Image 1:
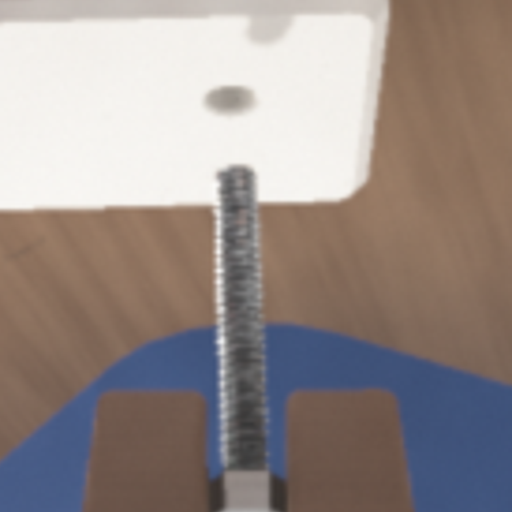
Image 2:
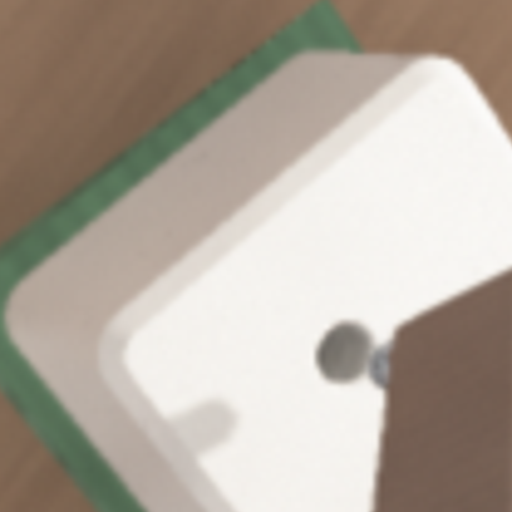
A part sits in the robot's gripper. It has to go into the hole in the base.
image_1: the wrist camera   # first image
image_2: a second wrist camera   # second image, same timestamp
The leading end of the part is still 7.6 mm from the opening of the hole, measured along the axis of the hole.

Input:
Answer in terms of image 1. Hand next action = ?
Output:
It's lined up and straight, so slide it straight in.
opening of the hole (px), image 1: (231, 101)
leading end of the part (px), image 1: (236, 173)
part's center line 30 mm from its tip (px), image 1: (246, 485)
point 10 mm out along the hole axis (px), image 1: (234, 195)
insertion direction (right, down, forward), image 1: [-0.02, -0.89, 0.46]
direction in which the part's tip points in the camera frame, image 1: [-0.02, -0.89, 0.46]
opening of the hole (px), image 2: (345, 355)
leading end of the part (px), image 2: (389, 365)
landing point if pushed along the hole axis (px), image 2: (345, 351)
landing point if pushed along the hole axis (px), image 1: (233, 102)
